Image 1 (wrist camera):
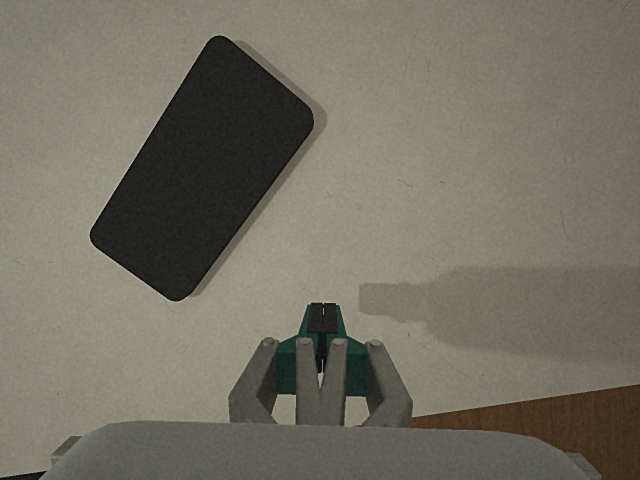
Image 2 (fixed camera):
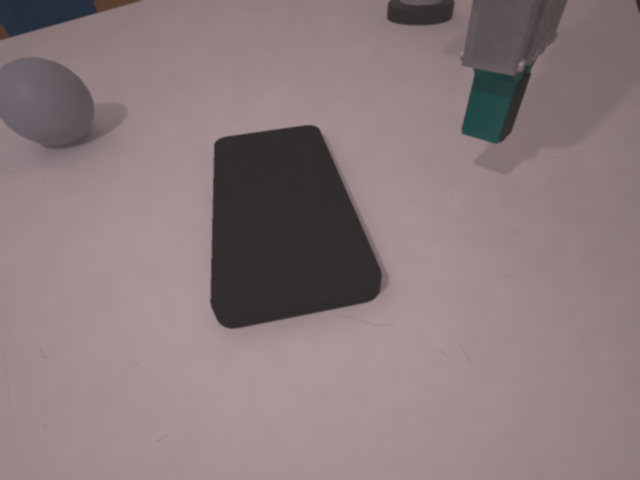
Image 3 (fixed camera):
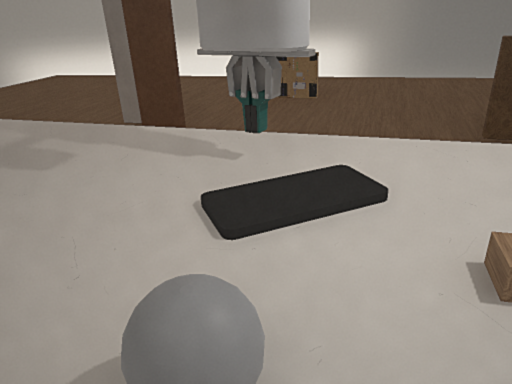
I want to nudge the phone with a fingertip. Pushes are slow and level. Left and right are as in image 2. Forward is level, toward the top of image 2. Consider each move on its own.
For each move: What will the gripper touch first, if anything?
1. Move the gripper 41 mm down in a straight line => The table
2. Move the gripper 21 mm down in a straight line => Nothing
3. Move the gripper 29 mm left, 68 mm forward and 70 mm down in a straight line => The table
